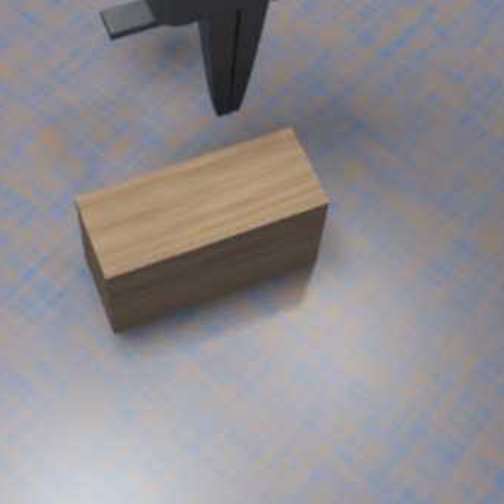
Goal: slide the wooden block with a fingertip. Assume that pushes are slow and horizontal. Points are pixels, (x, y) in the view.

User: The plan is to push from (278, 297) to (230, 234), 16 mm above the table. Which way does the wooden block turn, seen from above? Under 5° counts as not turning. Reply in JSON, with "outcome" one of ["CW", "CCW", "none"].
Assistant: {"outcome": "CCW"}
